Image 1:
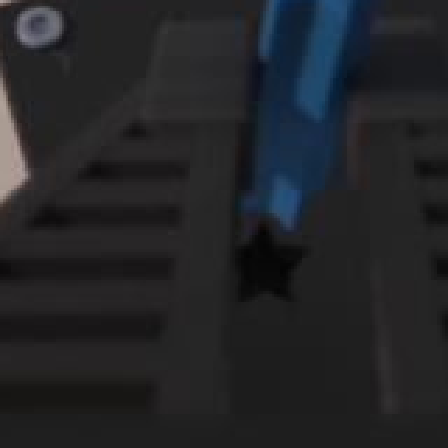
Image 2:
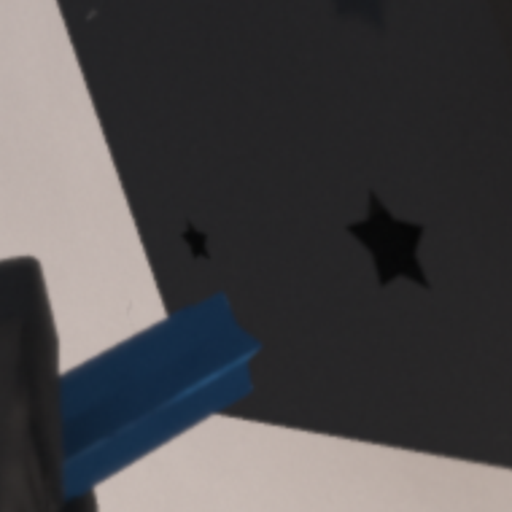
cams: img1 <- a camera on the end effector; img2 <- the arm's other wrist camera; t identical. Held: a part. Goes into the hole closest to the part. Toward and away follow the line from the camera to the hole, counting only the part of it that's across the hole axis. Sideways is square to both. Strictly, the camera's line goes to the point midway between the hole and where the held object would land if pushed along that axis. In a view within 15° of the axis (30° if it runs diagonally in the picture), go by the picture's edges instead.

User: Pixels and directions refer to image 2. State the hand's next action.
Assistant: Swing the part's rear end 2 deg to the far side, pivoting on its tip. Roll it 21 deg counterclockwise, as seen from its rear end. Then push it straight in.
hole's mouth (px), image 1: (264, 264)
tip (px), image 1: (276, 186)
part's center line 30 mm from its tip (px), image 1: (309, 45)
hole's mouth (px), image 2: (389, 243)
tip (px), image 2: (227, 338)
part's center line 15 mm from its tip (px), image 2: (91, 416)
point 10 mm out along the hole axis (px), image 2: (314, 288)
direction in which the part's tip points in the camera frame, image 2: [0.79, -0.25, 0.56]
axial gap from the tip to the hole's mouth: 20.5 mm
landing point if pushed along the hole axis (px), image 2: (389, 243)
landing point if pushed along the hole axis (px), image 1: (265, 264)
